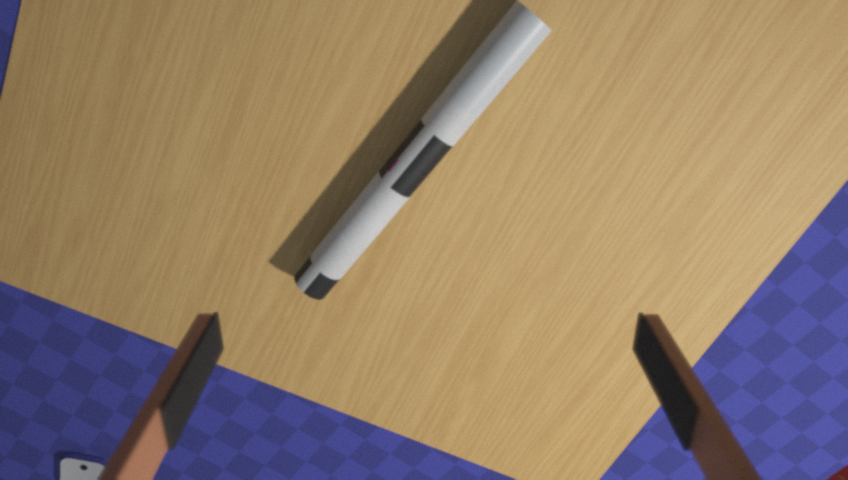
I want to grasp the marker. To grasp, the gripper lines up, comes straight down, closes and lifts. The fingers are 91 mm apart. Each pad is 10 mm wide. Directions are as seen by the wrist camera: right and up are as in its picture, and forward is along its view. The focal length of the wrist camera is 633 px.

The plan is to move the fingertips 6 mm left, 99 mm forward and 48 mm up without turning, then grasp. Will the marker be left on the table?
Yes.

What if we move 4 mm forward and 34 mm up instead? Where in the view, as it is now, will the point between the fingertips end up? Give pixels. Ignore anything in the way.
(426, 177)

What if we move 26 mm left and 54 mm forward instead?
(342, 305)

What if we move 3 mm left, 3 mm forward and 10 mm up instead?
(414, 285)
